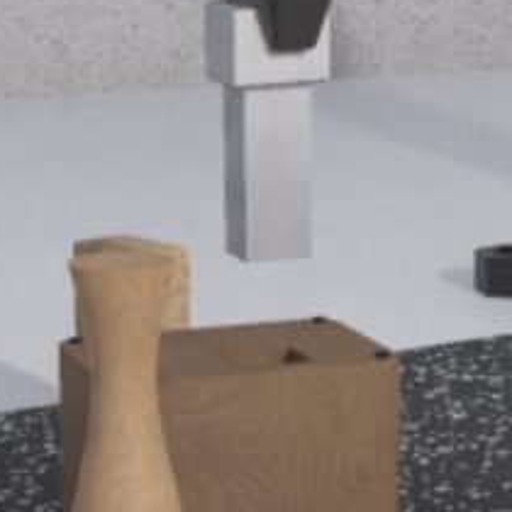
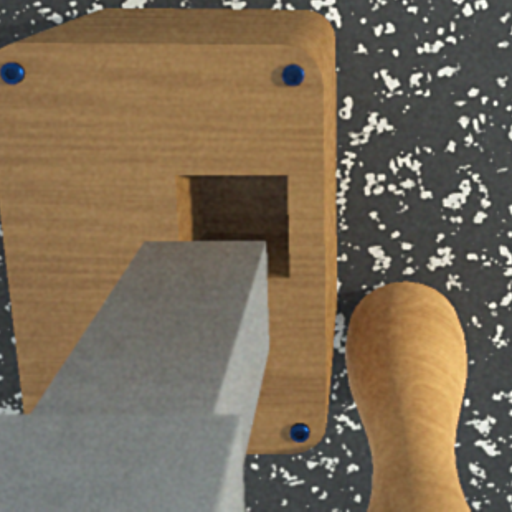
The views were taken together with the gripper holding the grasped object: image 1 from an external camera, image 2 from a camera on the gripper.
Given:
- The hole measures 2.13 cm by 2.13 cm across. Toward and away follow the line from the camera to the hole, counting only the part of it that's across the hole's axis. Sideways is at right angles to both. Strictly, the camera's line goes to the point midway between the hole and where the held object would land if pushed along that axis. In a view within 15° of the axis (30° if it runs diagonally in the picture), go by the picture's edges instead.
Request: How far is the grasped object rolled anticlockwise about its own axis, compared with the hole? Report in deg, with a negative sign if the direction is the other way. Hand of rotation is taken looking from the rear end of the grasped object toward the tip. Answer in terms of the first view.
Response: 0
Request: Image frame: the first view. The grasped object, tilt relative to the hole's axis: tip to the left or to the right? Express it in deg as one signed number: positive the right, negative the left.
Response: 0
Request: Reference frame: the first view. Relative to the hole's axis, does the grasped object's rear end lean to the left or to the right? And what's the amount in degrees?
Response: 0°
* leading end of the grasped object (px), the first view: (268, 254)
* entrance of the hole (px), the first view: (265, 356)
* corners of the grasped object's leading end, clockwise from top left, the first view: (225, 252), (288, 246), (311, 257), (246, 263)
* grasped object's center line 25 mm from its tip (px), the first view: (267, 164)
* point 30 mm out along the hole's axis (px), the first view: (265, 250)
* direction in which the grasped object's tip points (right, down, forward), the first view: [0.04, 0.95, 0.30]
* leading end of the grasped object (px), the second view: (208, 295)
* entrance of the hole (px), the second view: (233, 227)
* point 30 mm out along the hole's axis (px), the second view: (201, 302)
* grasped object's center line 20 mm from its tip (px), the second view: (179, 367)
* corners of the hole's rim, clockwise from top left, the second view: (174, 174), (287, 175), (289, 278), (181, 278)
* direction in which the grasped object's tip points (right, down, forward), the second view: [-0.01, -0.26, 0.97]
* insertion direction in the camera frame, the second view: [-0.01, -0.25, 0.97]
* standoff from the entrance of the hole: 2.9 cm
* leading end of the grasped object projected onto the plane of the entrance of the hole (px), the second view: (237, 224)
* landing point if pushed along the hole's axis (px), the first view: (268, 357)
